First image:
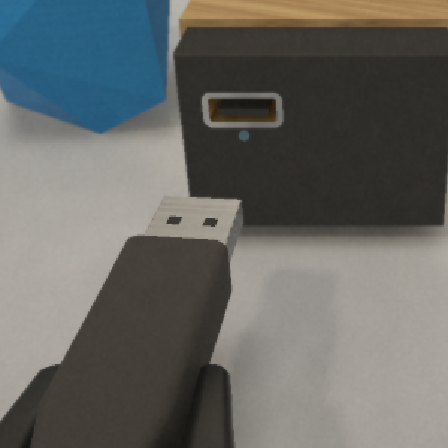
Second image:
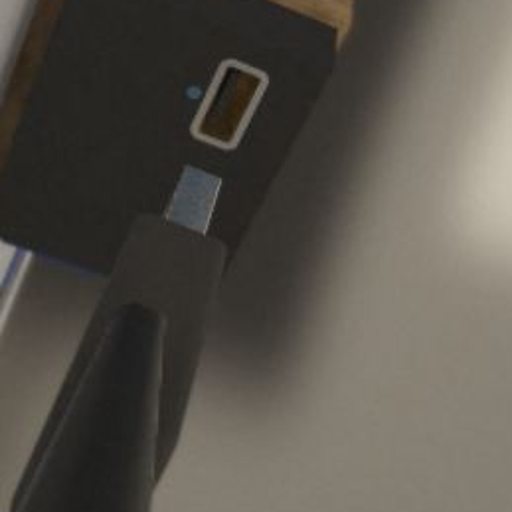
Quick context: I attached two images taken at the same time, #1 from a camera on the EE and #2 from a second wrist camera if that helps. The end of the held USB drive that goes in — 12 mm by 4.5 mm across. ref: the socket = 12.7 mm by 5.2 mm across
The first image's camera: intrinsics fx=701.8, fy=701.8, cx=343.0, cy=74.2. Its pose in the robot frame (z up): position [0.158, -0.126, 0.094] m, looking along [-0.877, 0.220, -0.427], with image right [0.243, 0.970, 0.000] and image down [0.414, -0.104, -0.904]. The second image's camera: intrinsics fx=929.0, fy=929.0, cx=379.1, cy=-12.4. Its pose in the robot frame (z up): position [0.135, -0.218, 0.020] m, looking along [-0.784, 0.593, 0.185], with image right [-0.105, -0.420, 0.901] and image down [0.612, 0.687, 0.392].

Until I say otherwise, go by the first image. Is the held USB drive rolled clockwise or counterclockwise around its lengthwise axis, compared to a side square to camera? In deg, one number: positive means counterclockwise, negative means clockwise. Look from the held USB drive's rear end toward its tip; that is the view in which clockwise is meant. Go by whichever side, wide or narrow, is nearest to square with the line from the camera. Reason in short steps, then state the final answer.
Across its tip, its midline runs from (165, 206) to (243, 210)
Square to the camera, that would run from (166, 194) to (241, 222)
So it's rolled about 23° counterclockwise
So: +23
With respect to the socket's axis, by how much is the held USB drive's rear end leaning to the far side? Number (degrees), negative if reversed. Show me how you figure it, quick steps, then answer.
If it were straight, the held USB drive would be seen about 37° from end-on
It's seen about 42° from end-on
Its rear end leans 42 - 37 = 5° to the far side, so its tip points to the near side
So: +5
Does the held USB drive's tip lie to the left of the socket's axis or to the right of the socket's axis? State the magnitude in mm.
left, 1.6 mm
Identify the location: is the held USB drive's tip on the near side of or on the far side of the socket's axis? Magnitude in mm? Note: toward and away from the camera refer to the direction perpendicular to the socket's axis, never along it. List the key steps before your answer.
The first image: tip at (204, 208), socket at (242, 110)
The second image: tip at (185, 211), socket at (229, 105)
Let g be the gap along the axis, d the offset away from the first image's camera, and s the offset to the right in the first image
s ≈ -1.6 mm
In the first image it looks 15.9 mm out along the axis: 0.49 g + 0.87 d + 0.01 s = 15.9
In the second image it looks 13.2 mm out along the axis: 0.55 g - 0.37 d + 0.74 s = 13.2
Solving: g = 27.9 mm, d = 2.6 mm
So: far side, 2.6 mm
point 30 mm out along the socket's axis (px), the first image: (216, 205)
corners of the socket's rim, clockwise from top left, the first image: (207, 97), (276, 97), (277, 122), (209, 122)
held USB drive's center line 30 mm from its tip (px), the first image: (134, 374)
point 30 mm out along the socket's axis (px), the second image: (191, 243)
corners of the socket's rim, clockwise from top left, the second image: (228, 64), (262, 78), (229, 144), (196, 131)
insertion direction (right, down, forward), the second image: [0.00, -0.43, 0.90]
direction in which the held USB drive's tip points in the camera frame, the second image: [0.00, -0.34, 0.94]
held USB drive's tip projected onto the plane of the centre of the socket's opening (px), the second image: (221, 87)
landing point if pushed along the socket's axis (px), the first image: (230, 119)
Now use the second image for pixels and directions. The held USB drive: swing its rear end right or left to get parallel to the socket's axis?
right
